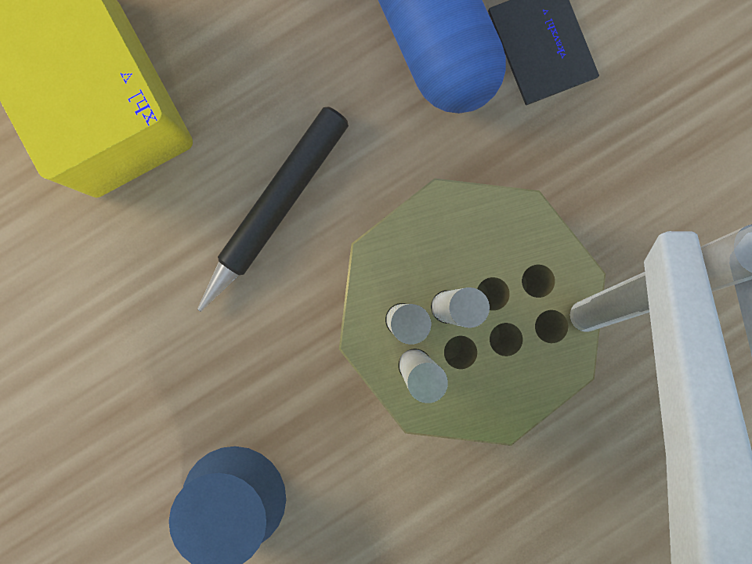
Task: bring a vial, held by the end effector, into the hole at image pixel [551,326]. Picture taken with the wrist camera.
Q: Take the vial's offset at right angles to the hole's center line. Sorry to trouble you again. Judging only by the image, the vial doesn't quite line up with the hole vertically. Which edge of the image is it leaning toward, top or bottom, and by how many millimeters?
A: Top, 3.3 mm
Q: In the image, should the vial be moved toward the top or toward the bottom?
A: Bottom
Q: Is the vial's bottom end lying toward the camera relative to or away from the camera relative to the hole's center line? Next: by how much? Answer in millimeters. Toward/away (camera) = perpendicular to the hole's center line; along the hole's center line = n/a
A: 7.7 mm away
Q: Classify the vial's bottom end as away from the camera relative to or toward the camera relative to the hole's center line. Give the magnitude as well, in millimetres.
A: 7.7 mm away
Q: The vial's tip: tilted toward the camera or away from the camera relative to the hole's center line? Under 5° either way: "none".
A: none
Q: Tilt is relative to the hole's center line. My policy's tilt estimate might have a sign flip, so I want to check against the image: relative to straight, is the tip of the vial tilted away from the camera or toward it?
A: The tip is tilted toward the camera.
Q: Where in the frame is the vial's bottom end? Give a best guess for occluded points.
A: [584, 316]
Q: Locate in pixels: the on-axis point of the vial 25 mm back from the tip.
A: [624, 300]
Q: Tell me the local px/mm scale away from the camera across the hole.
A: 3.9
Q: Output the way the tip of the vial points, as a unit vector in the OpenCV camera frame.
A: [-0.08, 0.19, 0.98]
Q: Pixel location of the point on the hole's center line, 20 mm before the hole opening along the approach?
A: [573, 329]
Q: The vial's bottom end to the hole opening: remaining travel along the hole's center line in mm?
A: Can't tell exactly when looking along the axis: about 0 to 18 mm. A side view would settle it.
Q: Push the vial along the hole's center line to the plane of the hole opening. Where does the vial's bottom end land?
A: [582, 316]
